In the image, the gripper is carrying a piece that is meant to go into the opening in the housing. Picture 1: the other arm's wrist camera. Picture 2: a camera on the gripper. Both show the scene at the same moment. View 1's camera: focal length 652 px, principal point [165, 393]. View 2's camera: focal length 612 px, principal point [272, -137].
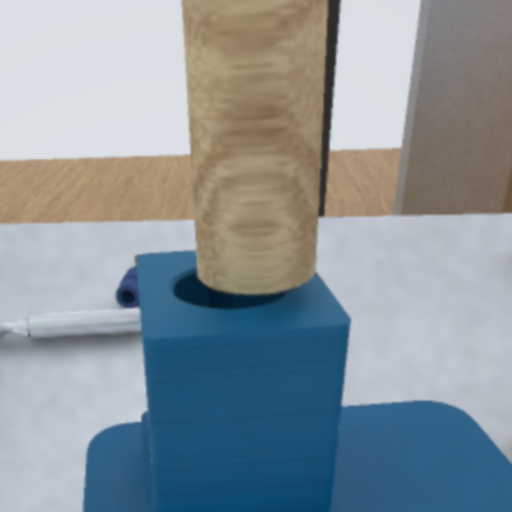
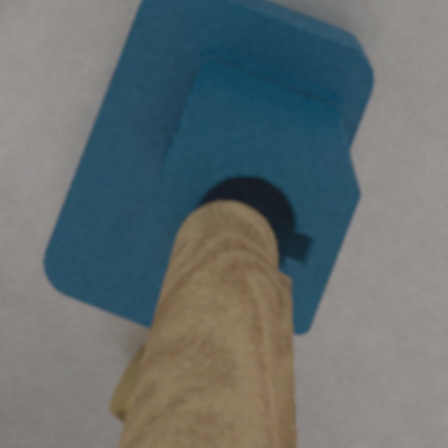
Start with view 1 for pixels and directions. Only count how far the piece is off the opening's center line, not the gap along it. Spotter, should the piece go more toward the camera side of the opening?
No
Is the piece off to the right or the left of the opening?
It's off to the right.
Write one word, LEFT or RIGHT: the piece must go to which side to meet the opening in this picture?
LEFT
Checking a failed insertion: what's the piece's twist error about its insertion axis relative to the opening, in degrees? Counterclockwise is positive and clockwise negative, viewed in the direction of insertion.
-10.3°
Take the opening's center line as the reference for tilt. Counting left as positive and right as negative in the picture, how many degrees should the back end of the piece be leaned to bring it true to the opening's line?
-1.7°
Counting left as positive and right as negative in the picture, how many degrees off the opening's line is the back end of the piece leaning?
1.7°
